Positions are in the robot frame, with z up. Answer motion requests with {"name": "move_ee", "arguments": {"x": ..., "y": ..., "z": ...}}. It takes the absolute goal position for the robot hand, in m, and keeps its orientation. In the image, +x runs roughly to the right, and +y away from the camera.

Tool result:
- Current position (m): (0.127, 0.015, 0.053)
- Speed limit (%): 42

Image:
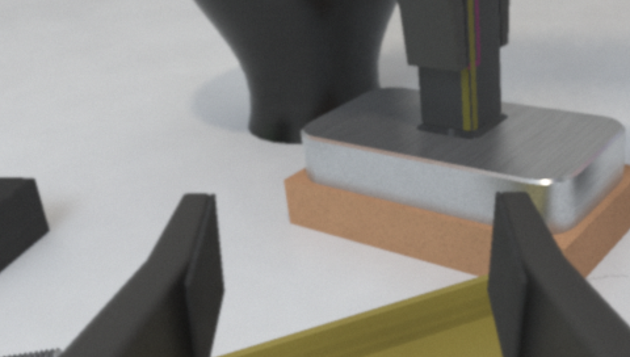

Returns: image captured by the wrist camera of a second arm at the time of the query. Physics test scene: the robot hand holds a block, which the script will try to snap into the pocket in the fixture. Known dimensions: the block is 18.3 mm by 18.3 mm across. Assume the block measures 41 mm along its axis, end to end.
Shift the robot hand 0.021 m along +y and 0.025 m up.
{"name": "move_ee", "arguments": {"x": 0.127, "y": 0.036, "z": 0.078}}
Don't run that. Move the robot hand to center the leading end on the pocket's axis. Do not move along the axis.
{"name": "move_ee", "arguments": {"x": 0.127, "y": 0.015, "z": 0.053}}
